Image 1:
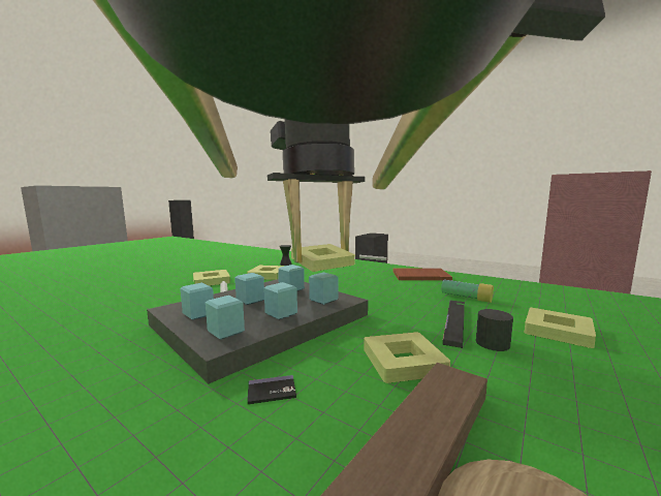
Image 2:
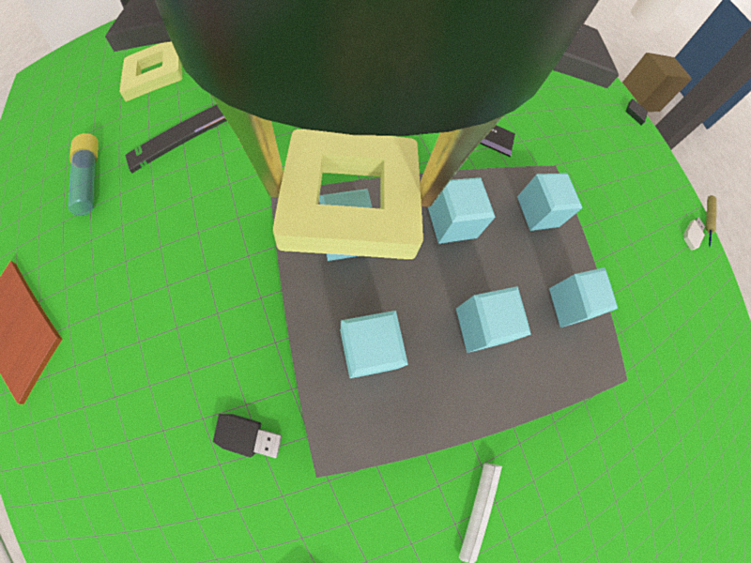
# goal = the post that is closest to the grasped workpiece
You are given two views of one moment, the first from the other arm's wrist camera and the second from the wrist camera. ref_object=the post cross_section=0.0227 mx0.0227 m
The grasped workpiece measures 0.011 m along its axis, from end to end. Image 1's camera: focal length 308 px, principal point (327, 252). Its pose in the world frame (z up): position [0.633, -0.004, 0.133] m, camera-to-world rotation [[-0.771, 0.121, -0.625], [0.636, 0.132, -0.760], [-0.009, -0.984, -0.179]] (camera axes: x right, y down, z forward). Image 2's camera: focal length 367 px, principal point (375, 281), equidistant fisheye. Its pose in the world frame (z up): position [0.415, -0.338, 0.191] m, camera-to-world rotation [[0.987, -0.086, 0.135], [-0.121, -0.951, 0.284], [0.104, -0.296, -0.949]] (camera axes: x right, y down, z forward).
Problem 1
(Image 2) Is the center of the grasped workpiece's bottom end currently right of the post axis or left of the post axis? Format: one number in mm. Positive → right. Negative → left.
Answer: 0

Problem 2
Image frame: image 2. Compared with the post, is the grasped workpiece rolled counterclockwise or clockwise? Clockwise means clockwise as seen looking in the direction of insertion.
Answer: Clockwise

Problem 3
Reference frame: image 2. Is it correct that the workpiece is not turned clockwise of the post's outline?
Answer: No

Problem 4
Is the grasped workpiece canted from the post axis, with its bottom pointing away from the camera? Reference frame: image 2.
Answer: No

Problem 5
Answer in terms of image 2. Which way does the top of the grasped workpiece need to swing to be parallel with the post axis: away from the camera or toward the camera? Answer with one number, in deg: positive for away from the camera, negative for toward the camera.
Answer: -6

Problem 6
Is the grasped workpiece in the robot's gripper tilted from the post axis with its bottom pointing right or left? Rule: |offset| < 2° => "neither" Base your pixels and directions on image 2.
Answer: neither

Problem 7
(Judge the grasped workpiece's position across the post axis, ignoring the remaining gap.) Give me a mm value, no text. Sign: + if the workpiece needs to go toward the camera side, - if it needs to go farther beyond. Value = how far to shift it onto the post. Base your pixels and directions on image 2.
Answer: -2
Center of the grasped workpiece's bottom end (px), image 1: (322, 261)
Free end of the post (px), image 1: (323, 275)
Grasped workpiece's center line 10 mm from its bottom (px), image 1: (322, 252)
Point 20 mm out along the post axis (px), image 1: (323, 257)
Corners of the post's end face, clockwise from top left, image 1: (311, 275), (323, 272), (335, 275), (323, 278)
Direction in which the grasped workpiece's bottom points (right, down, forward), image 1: [-0.03, 0.96, 0.27]
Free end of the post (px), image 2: (348, 211)
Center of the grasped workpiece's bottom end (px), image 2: (350, 197)
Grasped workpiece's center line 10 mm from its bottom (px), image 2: (351, 182)
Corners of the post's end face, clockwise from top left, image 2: (323, 196), (364, 190), (373, 227), (330, 233)
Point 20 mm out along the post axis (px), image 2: (349, 187)
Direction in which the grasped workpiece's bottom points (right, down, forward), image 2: [-0.12, 0.39, 0.91]
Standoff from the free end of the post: 15 mm
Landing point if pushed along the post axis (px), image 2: (348, 215)
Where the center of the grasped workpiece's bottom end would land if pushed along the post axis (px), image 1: (322, 274)

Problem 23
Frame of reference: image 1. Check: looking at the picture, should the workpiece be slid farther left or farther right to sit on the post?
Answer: Farther right

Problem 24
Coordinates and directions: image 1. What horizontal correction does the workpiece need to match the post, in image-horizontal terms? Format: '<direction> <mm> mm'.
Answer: right 1 mm
